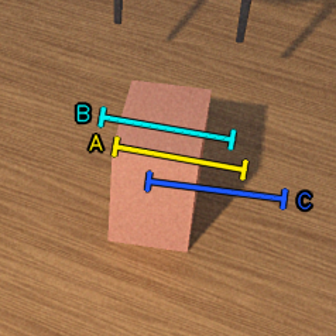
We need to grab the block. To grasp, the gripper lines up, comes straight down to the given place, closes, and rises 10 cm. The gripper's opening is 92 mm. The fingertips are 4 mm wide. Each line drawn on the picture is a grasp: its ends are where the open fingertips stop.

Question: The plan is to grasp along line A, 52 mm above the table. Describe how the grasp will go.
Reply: It's held firmly, and lifts cleanly.
